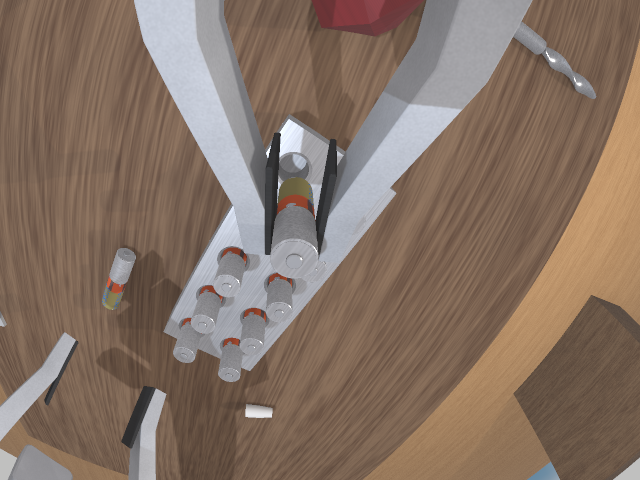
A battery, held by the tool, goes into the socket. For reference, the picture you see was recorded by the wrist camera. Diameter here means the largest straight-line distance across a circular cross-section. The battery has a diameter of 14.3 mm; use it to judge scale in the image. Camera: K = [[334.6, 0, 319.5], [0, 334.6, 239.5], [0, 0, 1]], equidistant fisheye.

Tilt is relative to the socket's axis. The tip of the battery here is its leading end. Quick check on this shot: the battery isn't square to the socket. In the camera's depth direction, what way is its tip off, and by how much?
Toward the camera, 4°

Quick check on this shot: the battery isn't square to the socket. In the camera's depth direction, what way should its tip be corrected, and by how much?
Away from the camera, 4°

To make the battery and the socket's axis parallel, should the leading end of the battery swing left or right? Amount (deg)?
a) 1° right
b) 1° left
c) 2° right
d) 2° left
d

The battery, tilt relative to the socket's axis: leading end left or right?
Right

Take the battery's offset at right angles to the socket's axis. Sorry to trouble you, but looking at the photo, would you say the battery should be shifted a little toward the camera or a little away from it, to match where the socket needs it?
toward

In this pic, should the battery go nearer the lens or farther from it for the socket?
Nearer
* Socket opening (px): [293, 170]
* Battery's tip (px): [295, 192]
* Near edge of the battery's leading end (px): [295, 176]
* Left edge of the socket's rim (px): [277, 171]
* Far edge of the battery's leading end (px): [296, 207]
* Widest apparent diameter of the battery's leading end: 34 px
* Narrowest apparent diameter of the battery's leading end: 31 px
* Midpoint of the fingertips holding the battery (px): [293, 238]
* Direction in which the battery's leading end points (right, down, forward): [-0.06, -0.52, 0.85]
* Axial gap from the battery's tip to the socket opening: 30.2 mm
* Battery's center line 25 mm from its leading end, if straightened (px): [296, 215]
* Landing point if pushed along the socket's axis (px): [294, 173]
